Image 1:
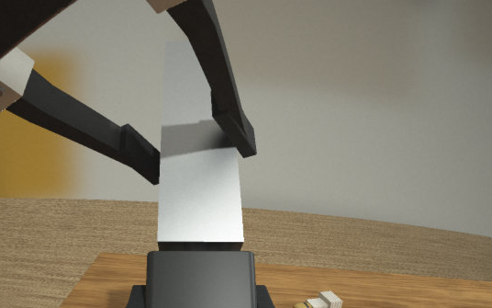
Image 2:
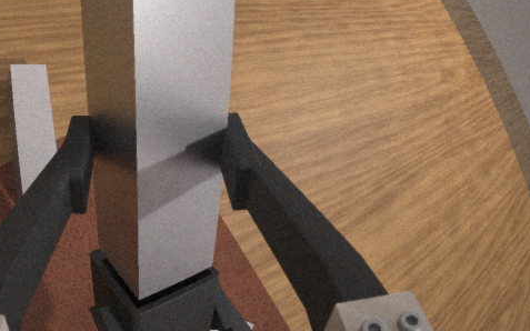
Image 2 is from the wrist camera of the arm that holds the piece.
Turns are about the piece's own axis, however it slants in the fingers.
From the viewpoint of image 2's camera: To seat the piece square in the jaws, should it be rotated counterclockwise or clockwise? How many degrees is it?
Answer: 29.7 deg clockwise
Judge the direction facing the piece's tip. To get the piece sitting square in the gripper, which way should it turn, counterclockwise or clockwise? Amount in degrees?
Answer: 29.7 deg counterclockwise
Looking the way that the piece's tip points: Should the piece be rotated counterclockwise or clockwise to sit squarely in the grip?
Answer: Clockwise
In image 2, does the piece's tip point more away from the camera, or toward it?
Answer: Away
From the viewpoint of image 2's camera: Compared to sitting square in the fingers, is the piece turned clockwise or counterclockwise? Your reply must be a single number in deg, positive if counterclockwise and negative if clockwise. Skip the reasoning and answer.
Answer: 29.7
